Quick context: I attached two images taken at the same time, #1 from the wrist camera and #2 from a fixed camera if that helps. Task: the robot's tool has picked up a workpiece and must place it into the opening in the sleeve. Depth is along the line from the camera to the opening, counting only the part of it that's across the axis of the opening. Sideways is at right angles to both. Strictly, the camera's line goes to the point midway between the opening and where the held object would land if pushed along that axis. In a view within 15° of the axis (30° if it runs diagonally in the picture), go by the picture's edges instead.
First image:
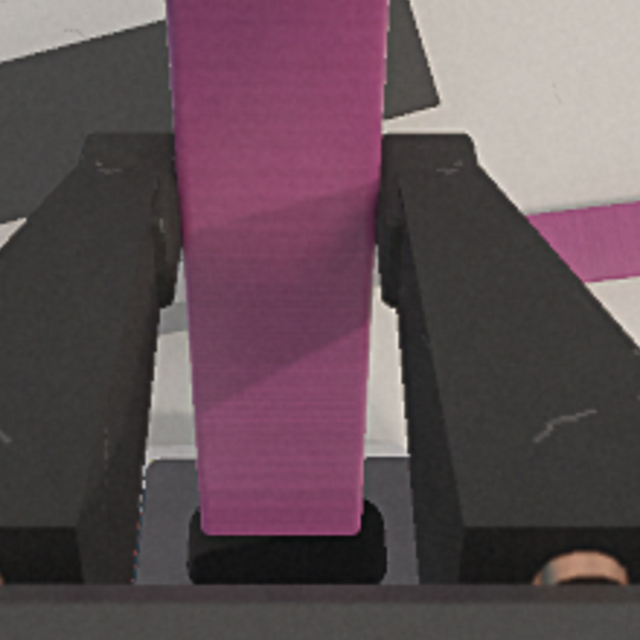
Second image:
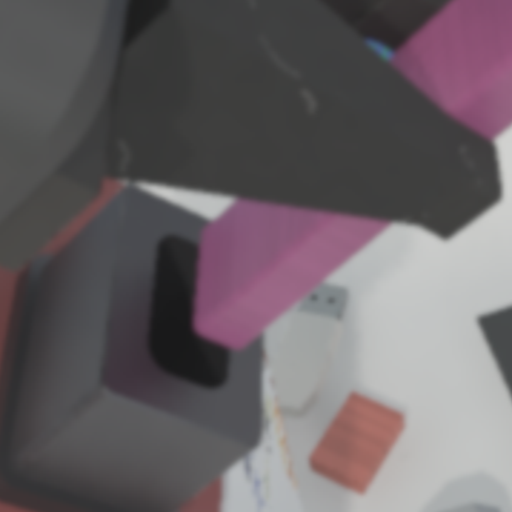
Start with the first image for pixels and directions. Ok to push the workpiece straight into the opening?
Yes. It's lined up and straight, so guide it straight in.
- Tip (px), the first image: (281, 506)
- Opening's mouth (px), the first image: (287, 543)
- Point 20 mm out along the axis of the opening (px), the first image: (286, 439)
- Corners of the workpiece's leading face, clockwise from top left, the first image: (204, 477), (358, 477), (361, 536), (200, 536)
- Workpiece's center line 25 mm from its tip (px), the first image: (280, 366)
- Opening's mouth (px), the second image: (192, 309)
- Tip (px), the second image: (221, 287)
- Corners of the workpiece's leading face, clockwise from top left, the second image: (201, 225), (248, 246), (243, 353), (192, 332)
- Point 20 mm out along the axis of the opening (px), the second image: (272, 239)
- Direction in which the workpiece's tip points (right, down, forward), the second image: [-0.65, 0.59, 0.47]
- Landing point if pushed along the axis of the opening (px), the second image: (198, 307)
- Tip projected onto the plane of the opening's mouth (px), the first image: (281, 536)
